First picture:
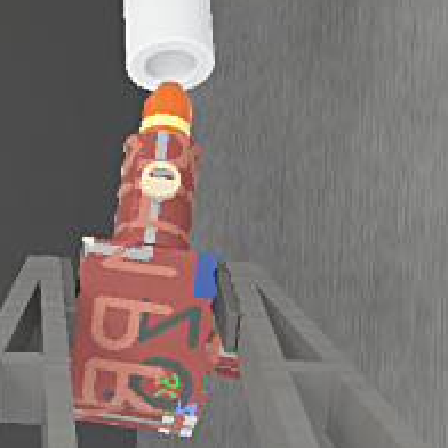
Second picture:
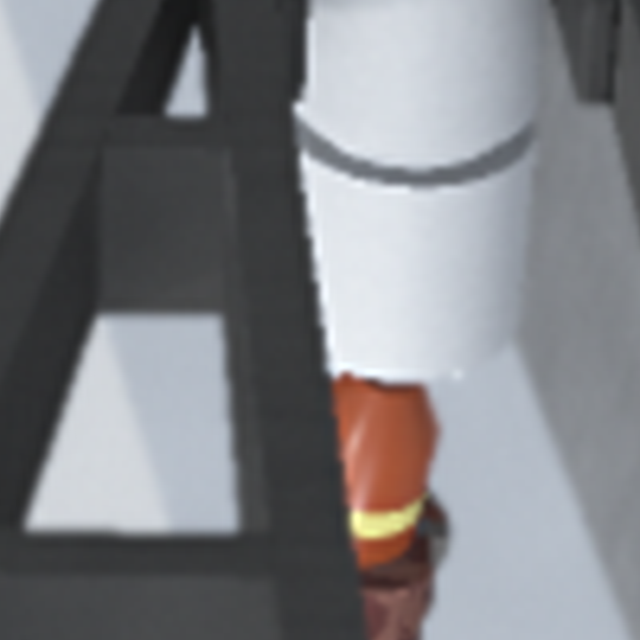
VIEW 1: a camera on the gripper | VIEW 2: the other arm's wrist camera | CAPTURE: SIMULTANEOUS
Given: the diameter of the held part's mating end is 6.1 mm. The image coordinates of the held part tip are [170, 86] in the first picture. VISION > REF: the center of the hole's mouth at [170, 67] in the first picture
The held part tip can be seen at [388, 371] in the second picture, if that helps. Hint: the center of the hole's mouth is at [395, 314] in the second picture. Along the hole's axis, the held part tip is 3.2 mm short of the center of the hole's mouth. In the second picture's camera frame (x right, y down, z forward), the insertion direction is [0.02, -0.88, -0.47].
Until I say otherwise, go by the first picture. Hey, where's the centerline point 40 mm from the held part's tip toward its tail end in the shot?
[134, 373]

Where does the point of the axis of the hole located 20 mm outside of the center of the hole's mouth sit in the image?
[177, 194]

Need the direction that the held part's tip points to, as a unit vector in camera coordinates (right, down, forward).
[0.16, -0.90, 0.40]

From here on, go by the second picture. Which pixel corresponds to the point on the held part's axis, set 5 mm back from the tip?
[367, 450]

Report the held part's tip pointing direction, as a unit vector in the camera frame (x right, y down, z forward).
[0.14, -0.81, -0.57]

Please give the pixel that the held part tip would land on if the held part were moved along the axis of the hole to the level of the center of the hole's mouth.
[392, 313]

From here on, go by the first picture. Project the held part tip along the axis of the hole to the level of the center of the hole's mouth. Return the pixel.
[169, 67]

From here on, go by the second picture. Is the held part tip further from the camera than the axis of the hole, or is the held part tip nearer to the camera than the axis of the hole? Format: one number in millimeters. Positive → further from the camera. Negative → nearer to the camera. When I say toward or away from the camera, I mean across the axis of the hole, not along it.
0

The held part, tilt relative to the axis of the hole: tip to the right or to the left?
right

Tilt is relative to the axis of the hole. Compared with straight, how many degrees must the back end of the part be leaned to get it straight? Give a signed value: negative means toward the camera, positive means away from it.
-6°

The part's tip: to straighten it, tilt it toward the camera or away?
Away, by 6°.
